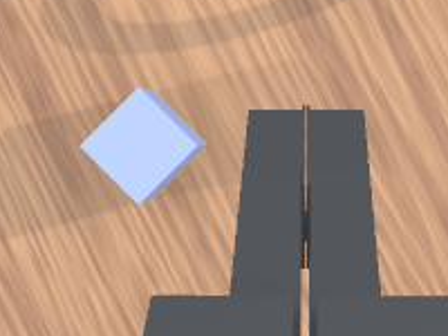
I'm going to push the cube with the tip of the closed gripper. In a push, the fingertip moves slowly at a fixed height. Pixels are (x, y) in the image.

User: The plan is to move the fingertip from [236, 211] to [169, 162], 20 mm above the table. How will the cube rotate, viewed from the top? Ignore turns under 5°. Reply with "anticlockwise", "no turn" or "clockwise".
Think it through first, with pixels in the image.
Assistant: In the image, it goes mostly left.
The center of mass is at [146, 145].
The push's line passes through the center of mass.
Pushing left, through the center of mass, slides it with almost no turn.
Answer: no turn
